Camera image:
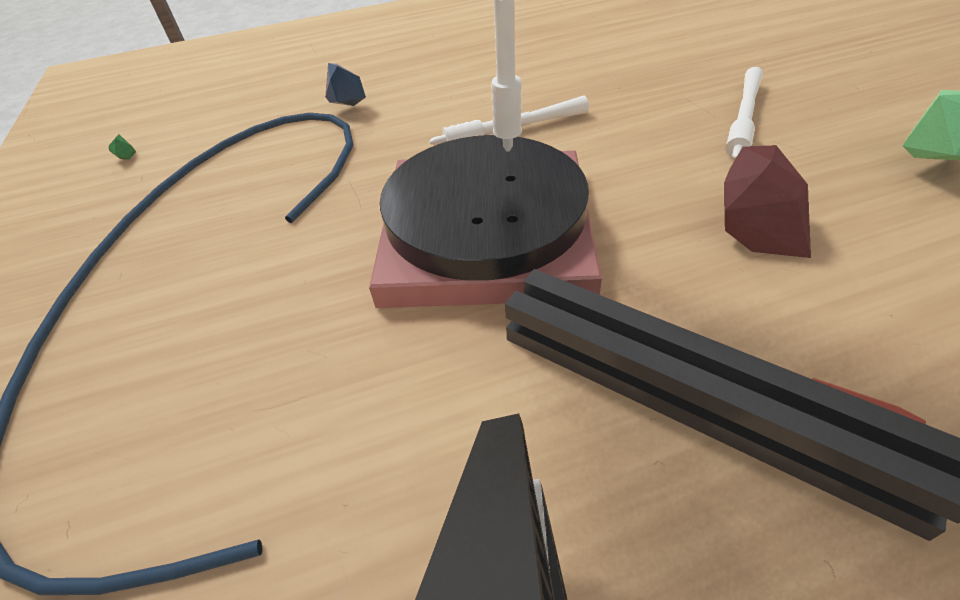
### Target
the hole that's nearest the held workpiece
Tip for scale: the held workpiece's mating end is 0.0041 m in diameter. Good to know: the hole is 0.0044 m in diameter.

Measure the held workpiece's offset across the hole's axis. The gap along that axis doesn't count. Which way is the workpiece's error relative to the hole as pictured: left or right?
Left

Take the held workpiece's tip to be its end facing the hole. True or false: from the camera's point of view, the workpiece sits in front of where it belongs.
False

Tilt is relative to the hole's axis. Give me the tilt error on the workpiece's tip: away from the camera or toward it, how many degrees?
Away from the camera, 2°

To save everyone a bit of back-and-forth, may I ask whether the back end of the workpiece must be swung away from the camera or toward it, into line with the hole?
Away

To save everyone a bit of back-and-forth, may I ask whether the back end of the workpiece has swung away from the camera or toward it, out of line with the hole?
Toward
